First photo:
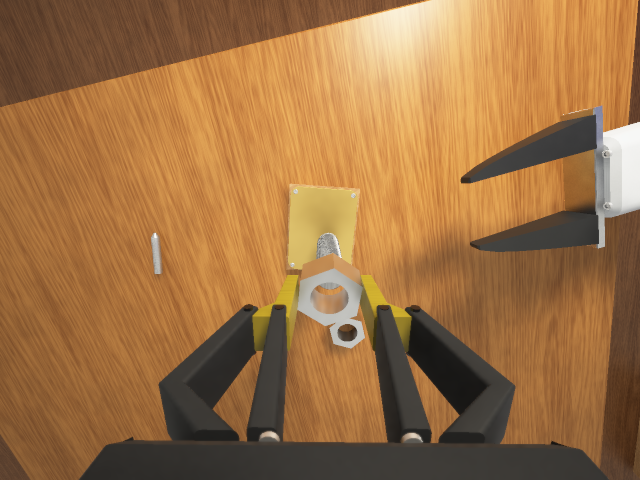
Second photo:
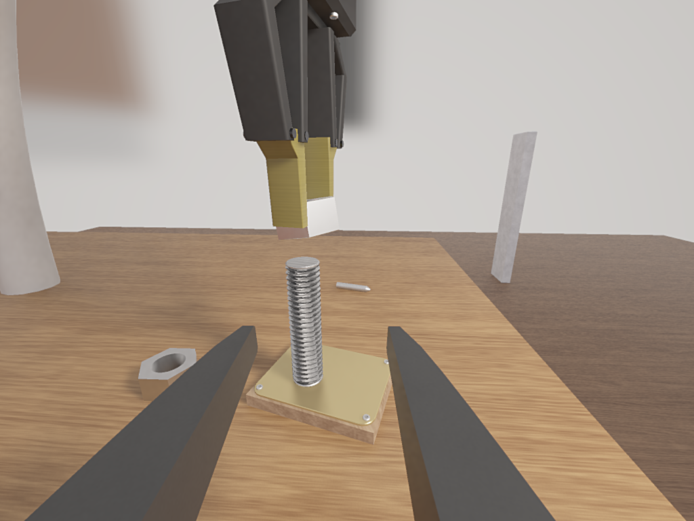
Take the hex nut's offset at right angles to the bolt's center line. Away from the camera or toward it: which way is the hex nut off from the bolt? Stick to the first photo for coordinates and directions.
toward
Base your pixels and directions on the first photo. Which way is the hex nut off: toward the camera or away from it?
Toward the camera, 5.4 mm.
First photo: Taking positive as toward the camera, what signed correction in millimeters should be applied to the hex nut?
-5.4 mm
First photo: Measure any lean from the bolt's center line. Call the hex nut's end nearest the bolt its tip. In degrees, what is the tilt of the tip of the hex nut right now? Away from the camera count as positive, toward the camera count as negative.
-9°
